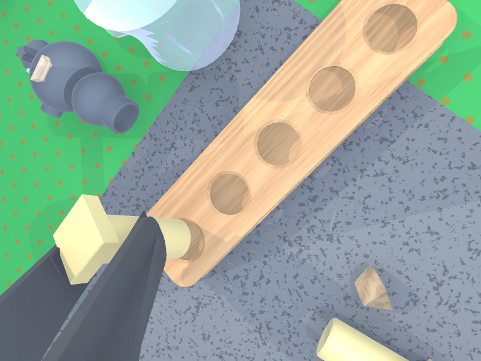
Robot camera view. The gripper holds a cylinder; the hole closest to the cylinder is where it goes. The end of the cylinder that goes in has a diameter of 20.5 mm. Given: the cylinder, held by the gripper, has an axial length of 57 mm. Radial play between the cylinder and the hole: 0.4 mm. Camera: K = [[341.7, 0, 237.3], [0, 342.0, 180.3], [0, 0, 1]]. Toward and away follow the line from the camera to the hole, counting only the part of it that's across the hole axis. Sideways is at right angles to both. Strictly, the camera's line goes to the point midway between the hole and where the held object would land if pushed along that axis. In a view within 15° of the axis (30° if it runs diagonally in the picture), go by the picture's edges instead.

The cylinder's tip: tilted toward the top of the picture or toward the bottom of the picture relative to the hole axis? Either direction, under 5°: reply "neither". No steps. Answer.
Down

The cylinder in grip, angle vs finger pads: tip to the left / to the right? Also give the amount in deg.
Right, 25°

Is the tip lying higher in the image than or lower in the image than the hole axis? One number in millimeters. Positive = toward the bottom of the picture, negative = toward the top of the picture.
-2.6

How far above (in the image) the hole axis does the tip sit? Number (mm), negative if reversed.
2.6

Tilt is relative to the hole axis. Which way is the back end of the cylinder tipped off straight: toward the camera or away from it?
The back end is tipped away from the camera.

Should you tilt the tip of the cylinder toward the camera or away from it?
away
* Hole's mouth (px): x=183, y=240
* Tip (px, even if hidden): x=177, y=238
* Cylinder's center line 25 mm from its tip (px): x=139, y=238
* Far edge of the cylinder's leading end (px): x=165, y=244
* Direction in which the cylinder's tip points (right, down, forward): [0.56, 0.14, 0.82]
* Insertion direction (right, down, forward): [0.28, -0.03, 0.96]
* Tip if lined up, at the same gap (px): x=179, y=242
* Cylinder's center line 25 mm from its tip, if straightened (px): x=152, y=248
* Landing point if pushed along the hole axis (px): x=181, y=236
